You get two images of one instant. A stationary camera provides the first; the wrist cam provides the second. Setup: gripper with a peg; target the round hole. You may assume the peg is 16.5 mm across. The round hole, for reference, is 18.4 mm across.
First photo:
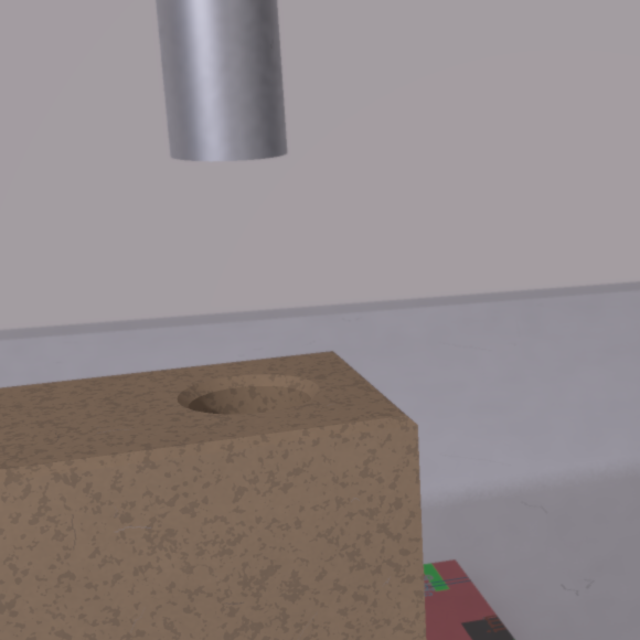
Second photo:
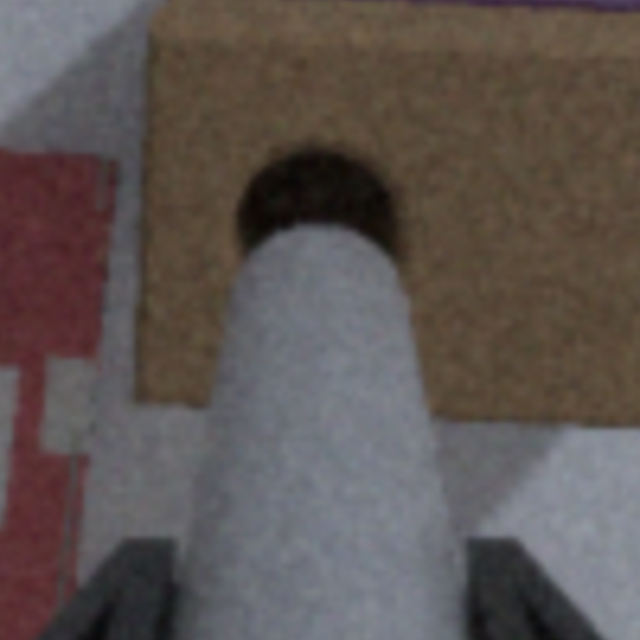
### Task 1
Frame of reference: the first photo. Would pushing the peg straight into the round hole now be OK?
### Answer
Yes. It's lined up and straight, so slide it straight in.
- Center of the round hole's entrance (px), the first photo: (249, 393)
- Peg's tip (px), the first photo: (229, 154)
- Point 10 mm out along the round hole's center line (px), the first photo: (244, 329)
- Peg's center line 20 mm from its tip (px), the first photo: (217, 9)
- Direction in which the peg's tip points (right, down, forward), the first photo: [0.00, 0.95, 0.31]
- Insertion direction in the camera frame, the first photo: [0.00, 0.95, 0.31]
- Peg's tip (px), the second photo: (317, 313)
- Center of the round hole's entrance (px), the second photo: (315, 234)
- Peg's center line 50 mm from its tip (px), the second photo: (318, 492)
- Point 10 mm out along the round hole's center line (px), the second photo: (315, 253)
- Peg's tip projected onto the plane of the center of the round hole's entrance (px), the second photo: (317, 234)
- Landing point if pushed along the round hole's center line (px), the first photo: (248, 393)
